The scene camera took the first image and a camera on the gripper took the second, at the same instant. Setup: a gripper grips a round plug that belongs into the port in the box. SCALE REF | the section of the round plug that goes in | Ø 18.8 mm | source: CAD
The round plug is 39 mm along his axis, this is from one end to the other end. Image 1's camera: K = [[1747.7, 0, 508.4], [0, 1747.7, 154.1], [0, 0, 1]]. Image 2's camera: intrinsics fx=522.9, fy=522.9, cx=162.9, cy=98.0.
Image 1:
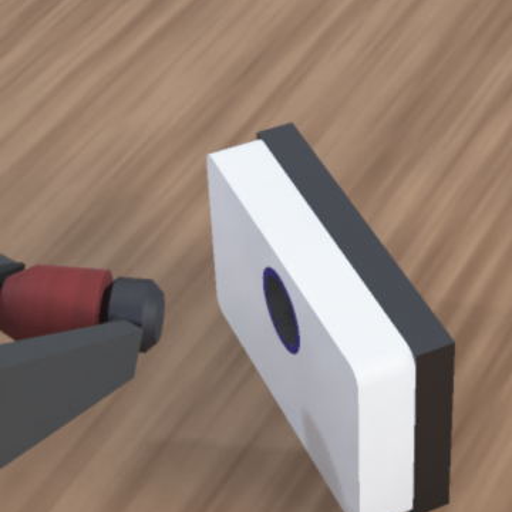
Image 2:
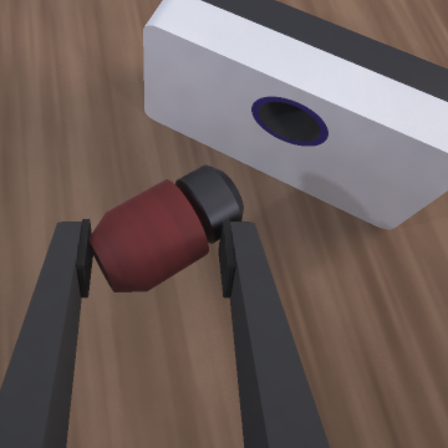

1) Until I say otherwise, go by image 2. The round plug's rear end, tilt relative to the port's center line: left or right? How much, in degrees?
31 degrees left

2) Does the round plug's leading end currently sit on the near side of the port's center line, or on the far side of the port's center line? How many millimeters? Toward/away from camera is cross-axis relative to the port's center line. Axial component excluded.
4.6 mm to the near side

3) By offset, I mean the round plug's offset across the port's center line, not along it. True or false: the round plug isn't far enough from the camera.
True

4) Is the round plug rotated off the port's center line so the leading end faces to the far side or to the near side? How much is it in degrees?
2 degrees to the far side

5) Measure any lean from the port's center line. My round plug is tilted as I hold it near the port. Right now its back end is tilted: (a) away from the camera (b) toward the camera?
b
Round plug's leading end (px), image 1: (159, 317)
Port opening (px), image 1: (281, 310)
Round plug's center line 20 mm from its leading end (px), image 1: (80, 310)
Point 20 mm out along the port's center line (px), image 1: (208, 334)
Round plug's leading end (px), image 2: (229, 191)
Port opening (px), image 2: (288, 122)
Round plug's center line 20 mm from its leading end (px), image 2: (165, 228)
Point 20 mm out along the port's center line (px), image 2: (263, 177)
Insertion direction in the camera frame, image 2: [0.46, -0.76, 0.45]
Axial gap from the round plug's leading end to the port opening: 30.1 mm
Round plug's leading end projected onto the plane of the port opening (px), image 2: (270, 105)
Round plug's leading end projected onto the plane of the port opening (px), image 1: (269, 281)

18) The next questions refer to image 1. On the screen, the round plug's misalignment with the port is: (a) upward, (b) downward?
(a) upward

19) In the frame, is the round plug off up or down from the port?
up

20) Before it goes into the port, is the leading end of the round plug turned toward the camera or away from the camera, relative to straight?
toward
